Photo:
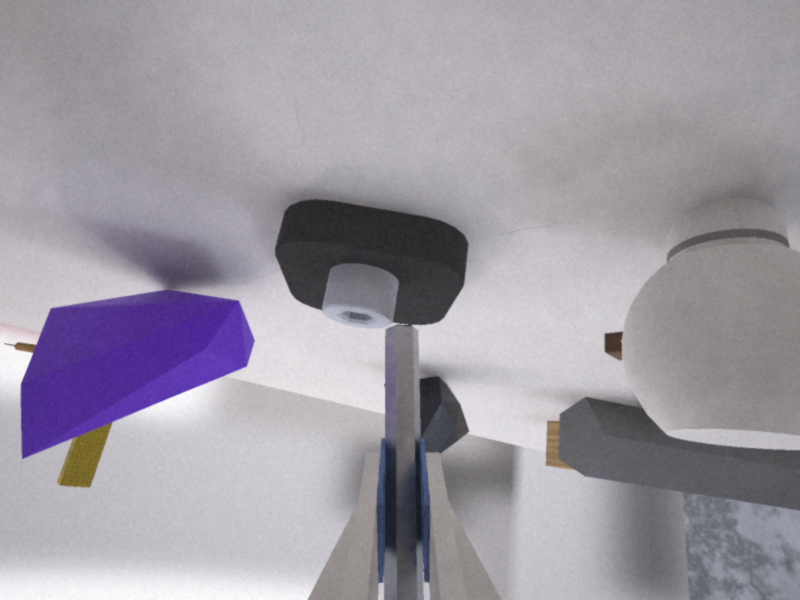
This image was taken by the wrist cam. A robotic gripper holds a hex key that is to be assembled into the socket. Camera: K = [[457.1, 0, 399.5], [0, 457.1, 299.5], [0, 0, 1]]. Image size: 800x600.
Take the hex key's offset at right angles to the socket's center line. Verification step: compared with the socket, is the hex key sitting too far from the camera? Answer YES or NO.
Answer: NO
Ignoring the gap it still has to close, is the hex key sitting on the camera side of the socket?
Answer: Yes
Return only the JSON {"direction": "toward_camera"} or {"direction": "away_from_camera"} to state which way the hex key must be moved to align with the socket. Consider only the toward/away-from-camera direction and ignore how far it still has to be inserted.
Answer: {"direction": "away_from_camera"}
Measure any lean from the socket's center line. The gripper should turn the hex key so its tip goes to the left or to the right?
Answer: So the tip goes to the right.
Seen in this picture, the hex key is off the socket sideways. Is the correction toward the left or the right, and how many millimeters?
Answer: Toward the left, 9.5 mm
